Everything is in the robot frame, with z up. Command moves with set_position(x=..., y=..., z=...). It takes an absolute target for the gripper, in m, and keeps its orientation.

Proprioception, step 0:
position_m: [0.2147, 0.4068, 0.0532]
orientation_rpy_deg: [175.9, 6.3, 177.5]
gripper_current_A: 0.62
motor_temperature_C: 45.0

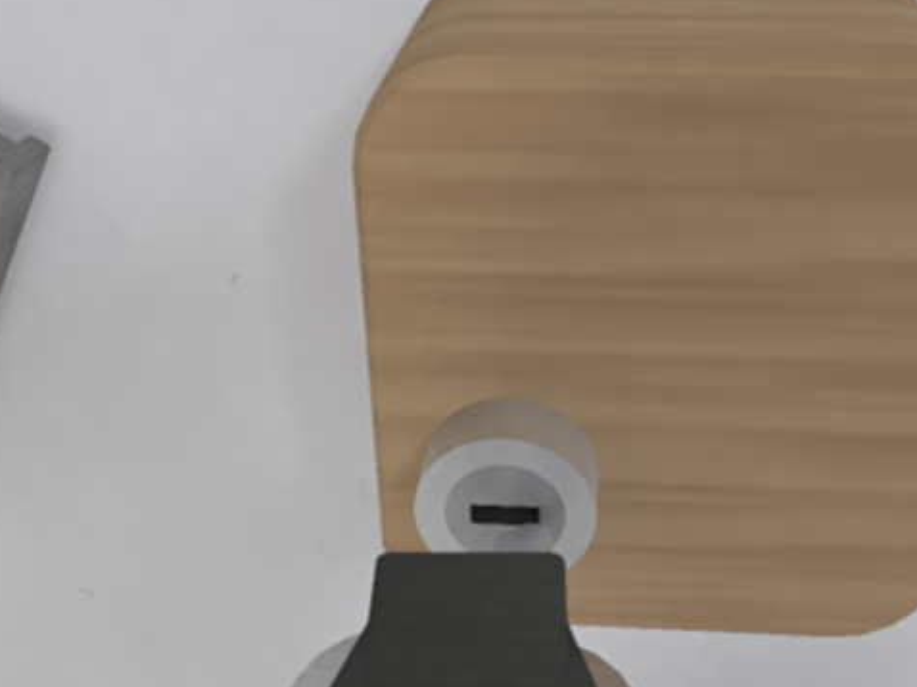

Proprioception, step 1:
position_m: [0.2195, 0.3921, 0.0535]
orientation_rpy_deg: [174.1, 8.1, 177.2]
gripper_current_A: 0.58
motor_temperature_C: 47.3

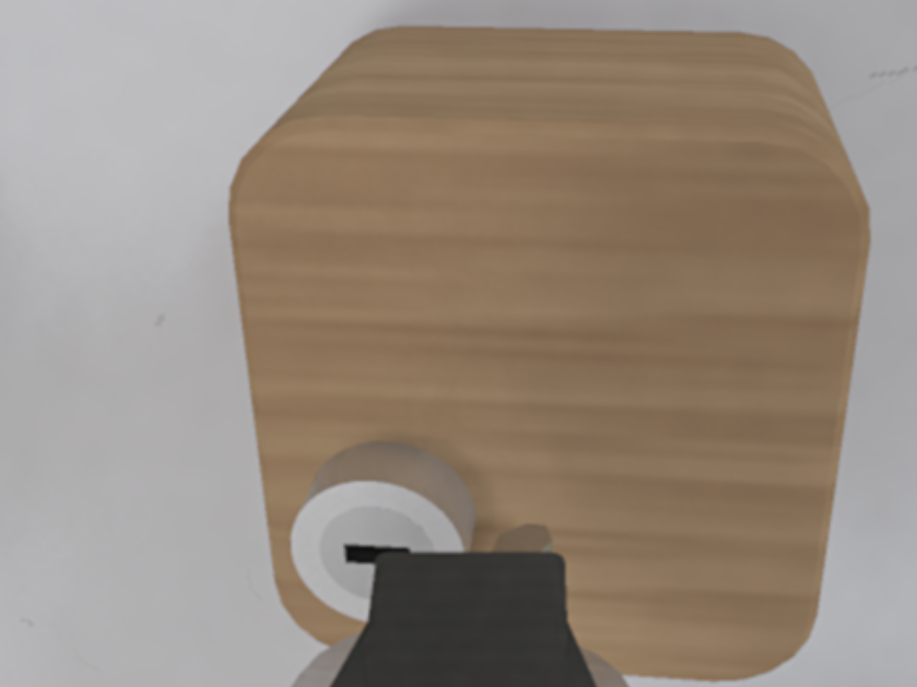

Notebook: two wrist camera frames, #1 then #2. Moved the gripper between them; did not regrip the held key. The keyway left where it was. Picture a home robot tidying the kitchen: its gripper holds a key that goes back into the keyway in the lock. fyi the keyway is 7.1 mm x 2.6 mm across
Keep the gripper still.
set_position(x=0.2195, y=0.3921, z=0.0535)
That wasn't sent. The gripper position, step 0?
[0.2147, 0.4068, 0.0532]
